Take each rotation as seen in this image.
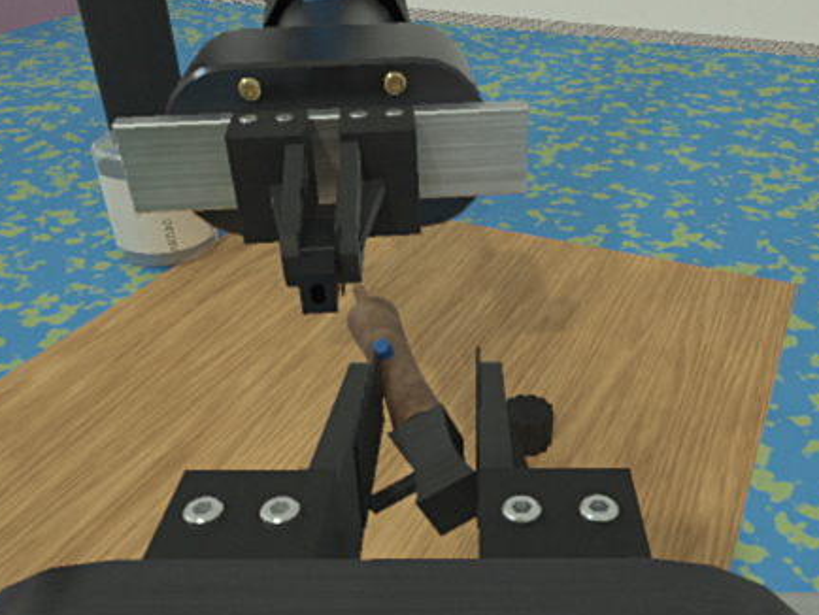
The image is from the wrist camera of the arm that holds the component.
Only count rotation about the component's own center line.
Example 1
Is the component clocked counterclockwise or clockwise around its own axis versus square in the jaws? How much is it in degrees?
20° counterclockwise

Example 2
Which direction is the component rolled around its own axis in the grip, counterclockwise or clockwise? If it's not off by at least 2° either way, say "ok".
Counterclockwise
